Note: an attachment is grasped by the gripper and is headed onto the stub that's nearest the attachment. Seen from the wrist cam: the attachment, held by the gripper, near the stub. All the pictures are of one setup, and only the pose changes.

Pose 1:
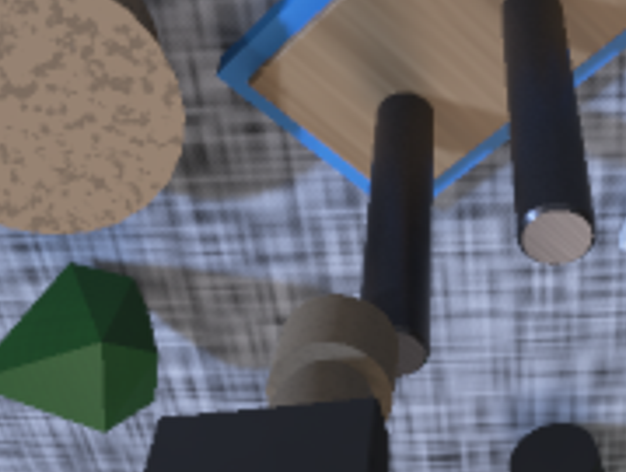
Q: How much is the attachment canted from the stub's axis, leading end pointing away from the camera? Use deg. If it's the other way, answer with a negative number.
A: 13.5
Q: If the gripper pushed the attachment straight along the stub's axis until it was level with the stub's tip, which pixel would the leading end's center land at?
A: (341,331)
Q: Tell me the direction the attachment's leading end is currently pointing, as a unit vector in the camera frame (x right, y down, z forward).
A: [0.04, -0.41, 0.91]
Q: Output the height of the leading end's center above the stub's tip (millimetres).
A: 2.3

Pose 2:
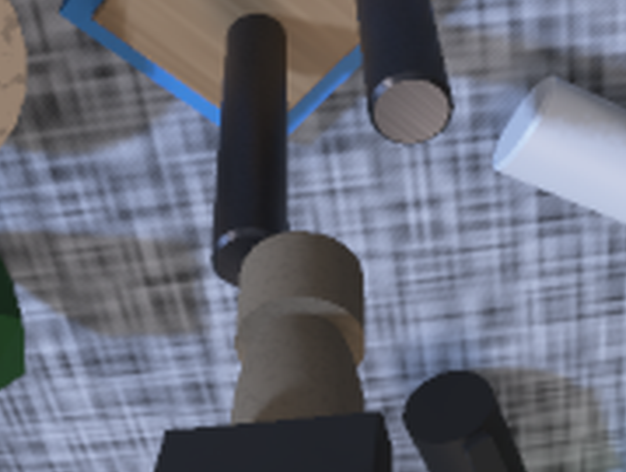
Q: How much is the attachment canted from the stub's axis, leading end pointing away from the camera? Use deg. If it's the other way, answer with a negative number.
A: -0.6
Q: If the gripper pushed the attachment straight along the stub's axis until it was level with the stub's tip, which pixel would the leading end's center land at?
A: (301,272)
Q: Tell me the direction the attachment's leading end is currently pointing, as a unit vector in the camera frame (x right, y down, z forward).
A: [-0.07, -0.61, 0.79]
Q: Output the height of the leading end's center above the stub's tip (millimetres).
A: 1.0

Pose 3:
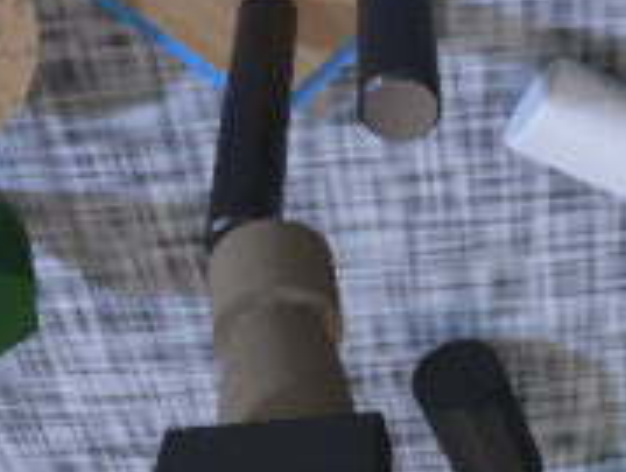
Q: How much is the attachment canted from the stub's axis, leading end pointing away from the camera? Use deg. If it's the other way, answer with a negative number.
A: 1.2
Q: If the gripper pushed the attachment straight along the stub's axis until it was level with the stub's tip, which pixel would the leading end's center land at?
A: (273,243)
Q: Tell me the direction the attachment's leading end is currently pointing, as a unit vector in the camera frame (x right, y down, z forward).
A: [-0.16, -0.63, 0.76]
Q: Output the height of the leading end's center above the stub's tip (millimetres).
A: 3.8

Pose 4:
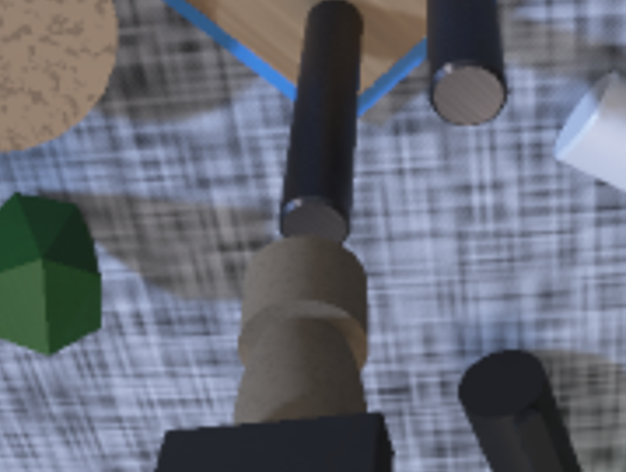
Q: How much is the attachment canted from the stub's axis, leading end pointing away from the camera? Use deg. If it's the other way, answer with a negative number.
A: 1.1
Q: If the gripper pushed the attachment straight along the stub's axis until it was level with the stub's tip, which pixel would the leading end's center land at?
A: (312,218)
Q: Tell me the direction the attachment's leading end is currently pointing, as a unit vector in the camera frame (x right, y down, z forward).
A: [-0.06, -0.59, 0.80]
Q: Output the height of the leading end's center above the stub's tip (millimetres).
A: 12.3
